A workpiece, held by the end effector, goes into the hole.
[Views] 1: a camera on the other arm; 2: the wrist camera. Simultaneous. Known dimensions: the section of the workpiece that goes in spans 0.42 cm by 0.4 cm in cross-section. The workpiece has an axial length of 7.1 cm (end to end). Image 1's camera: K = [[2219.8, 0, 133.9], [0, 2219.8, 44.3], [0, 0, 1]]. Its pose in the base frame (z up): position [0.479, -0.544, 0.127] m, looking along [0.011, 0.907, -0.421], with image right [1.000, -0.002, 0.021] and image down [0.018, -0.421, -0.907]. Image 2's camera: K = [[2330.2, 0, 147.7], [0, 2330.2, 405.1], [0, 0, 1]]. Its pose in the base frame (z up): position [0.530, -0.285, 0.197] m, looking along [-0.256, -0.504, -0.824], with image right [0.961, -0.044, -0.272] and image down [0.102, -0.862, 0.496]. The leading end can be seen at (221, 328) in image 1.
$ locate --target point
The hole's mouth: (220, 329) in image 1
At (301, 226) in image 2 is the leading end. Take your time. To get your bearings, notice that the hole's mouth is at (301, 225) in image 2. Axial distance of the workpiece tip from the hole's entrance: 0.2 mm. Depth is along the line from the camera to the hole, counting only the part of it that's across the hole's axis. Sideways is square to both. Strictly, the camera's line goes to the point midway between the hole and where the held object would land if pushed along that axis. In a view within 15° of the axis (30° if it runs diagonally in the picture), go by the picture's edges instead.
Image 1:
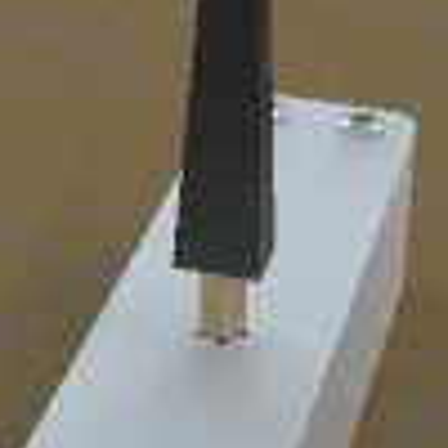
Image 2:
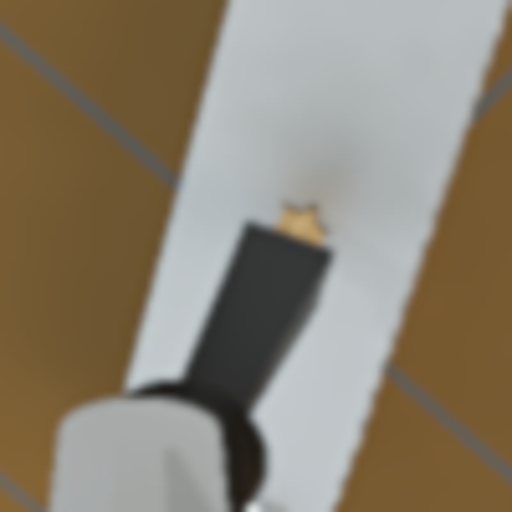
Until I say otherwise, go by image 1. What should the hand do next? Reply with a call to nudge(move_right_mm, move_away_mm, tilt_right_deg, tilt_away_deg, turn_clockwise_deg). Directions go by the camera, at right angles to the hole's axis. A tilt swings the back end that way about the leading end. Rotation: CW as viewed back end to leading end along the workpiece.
nudge(0.0, 0.0, 0, 0, 0)
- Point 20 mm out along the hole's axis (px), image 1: (229, 131)
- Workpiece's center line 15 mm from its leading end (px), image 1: (227, 181)
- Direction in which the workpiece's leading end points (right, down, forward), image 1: [-0.02, 0.91, 0.42]
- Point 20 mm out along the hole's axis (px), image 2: (246, 334)
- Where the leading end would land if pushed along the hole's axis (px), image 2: (301, 225)
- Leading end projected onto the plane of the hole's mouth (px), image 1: (221, 330)
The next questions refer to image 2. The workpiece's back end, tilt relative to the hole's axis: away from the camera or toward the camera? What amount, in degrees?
0°
